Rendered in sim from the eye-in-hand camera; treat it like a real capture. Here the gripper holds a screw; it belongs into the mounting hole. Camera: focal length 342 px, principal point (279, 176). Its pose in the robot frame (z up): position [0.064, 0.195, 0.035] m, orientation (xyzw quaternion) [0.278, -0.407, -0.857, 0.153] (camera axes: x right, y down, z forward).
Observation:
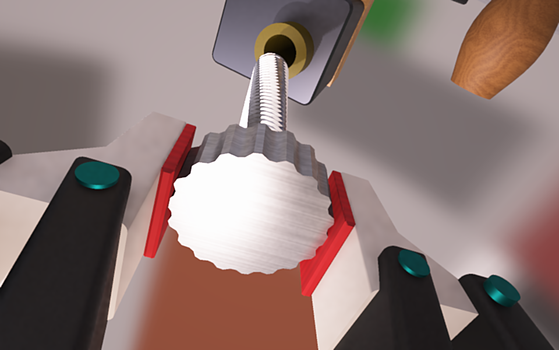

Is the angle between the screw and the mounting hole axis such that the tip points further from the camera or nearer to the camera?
further
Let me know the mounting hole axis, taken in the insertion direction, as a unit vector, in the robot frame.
[-0.77, 0.64, 0.00]
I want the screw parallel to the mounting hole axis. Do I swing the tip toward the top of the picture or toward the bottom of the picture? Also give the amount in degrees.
16 degrees down
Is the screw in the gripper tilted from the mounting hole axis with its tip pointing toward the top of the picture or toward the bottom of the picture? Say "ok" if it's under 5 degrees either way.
up
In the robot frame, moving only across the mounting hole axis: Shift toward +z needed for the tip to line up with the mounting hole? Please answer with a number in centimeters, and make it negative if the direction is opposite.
-0.4
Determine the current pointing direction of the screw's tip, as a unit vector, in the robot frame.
[-0.53, 0.85, -0.07]
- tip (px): (271, 70)
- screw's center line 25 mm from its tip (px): (267, 101)
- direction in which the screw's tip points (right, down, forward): [0.03, -0.60, 0.80]
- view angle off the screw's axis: 20 degrees
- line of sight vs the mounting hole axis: 19 degrees
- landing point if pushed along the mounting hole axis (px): (281, 64)
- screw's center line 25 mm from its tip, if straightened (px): (243, 84)
